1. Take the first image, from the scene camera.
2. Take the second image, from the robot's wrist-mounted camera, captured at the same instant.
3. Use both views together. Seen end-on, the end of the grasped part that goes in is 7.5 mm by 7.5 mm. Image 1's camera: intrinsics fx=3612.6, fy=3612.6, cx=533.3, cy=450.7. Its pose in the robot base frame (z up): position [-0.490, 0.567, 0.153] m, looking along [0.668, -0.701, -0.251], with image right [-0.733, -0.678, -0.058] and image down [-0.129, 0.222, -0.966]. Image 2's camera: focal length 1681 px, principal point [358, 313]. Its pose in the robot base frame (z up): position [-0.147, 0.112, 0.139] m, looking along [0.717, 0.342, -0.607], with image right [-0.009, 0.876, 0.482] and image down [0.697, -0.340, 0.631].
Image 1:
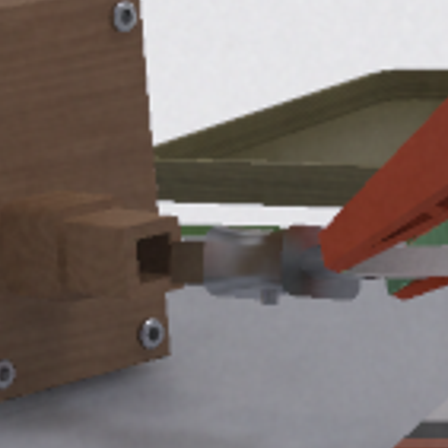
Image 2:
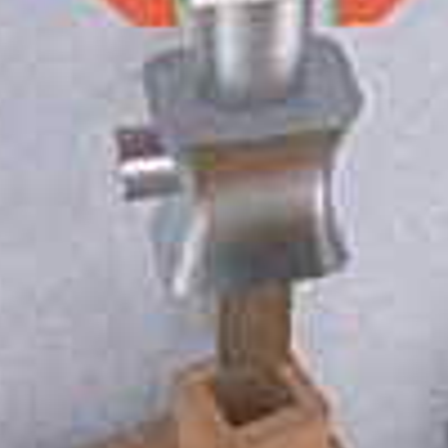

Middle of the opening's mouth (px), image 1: [154, 258]
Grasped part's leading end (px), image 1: [186, 263]
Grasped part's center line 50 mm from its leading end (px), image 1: [383, 261]
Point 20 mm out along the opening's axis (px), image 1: [231, 269]
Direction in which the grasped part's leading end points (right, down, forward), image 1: [-0.72, -0.03, 0.70]
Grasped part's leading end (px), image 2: [246, 338]
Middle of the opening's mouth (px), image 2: [250, 392]
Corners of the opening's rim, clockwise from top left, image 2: [200, 380], [267, 354], [301, 403], [233, 430]
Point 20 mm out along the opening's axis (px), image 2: [243, 256]
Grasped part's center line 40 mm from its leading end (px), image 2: [253, 44]
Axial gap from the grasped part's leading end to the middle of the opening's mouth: 8.1 mm
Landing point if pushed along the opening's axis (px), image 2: [248, 390]
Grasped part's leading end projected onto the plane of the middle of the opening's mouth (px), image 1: [155, 259]
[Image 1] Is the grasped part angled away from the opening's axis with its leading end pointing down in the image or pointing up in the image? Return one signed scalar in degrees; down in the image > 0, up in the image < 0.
+6
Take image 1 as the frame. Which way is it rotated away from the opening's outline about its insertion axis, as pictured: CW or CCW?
CW
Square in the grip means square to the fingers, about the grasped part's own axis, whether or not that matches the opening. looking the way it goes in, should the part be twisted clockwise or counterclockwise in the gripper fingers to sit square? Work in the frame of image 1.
clockwise
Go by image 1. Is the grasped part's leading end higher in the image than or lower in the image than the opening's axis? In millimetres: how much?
Lower, 0.2 mm
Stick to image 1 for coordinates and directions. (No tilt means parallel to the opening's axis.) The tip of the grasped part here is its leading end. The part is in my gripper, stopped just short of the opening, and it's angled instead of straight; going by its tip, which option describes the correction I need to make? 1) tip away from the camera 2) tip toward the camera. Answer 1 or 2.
2
